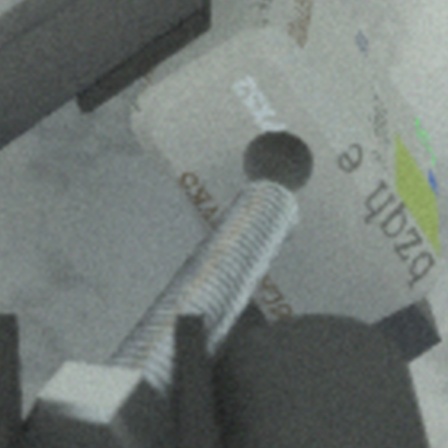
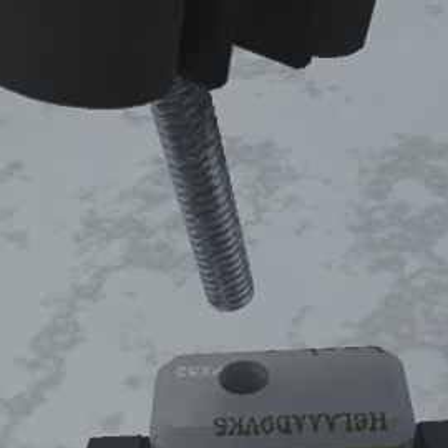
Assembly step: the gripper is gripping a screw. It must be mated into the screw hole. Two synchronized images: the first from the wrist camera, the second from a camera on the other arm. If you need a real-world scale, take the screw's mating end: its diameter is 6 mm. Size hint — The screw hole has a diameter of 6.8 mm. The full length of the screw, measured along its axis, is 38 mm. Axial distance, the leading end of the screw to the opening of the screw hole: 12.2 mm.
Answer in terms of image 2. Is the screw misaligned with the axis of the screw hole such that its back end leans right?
no
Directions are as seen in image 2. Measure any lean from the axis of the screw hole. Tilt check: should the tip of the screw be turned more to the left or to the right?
left
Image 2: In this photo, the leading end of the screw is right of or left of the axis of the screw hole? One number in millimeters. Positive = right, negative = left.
-1.0
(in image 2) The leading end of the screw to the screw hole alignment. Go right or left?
right
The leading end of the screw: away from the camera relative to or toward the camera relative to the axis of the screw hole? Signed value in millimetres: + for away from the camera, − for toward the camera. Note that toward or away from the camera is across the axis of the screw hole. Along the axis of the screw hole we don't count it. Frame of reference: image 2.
0.9
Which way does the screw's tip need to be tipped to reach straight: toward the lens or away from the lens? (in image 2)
Toward the lens, by 10°.
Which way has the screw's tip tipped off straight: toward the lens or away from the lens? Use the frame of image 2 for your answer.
Away from the lens, by 10°.
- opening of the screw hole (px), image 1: (277, 163)
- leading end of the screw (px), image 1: (267, 210)
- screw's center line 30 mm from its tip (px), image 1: (131, 399)
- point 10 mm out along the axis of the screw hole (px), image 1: (268, 211)
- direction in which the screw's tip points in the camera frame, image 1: [0.42, -0.38, 0.83]
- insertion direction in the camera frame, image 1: [0.21, -0.41, 0.89]
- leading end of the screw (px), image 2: (231, 295)
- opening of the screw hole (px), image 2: (243, 377)
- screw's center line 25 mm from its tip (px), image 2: (181, 105)
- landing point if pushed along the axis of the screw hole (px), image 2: (236, 373)
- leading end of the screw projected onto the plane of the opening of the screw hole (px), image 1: (279, 150)
